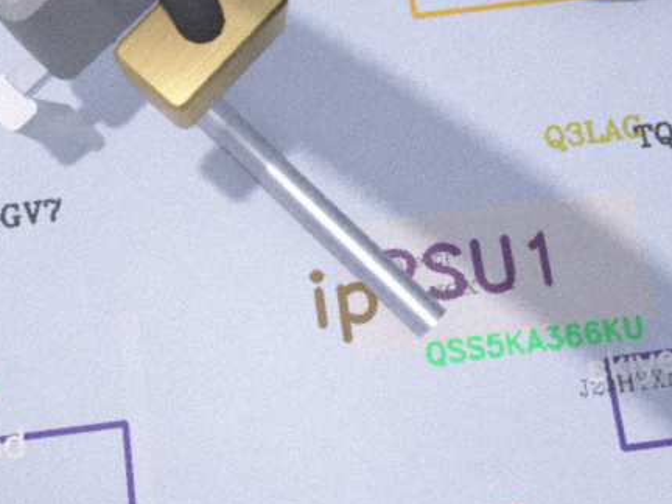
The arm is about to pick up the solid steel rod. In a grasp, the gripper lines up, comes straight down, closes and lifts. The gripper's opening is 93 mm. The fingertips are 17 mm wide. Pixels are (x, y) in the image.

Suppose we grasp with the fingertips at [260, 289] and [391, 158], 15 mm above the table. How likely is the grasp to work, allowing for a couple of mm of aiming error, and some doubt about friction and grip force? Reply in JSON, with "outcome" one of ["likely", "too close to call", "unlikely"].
{"outcome": "too close to call"}
